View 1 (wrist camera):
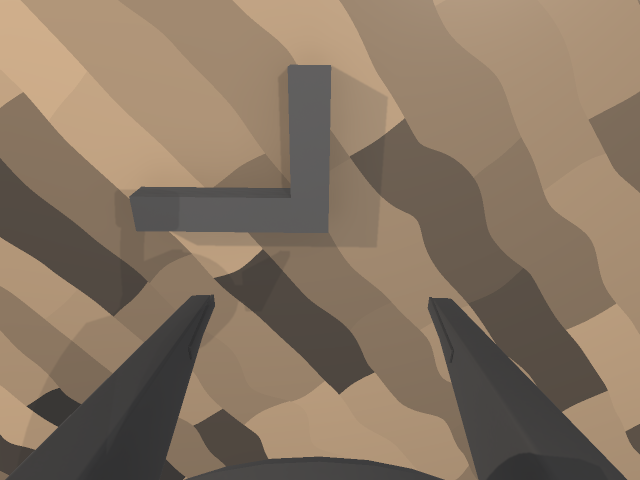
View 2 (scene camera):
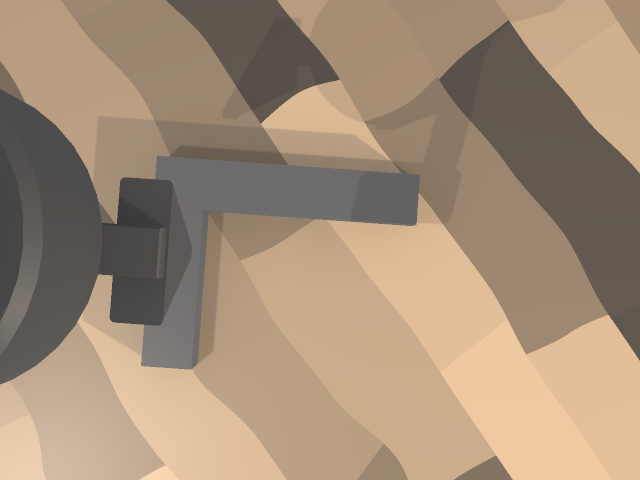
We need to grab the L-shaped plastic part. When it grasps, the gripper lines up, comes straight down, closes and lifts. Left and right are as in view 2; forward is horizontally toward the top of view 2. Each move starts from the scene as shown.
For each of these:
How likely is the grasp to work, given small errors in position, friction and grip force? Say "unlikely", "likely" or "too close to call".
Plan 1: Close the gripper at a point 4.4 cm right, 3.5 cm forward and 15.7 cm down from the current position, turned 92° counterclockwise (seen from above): likely
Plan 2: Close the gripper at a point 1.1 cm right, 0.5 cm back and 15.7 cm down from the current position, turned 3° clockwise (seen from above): likely
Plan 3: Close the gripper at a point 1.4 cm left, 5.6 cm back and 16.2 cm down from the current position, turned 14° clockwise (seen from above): unlikely
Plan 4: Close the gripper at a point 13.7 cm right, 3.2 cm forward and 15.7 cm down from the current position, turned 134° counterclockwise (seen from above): unlikely
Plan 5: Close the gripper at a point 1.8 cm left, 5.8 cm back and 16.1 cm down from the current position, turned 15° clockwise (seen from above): unlikely
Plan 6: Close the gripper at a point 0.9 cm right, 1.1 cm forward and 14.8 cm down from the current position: too close to call
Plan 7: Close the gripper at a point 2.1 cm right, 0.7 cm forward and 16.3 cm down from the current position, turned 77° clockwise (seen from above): unlikely
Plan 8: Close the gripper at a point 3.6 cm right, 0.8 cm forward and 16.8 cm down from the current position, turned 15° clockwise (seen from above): unlikely
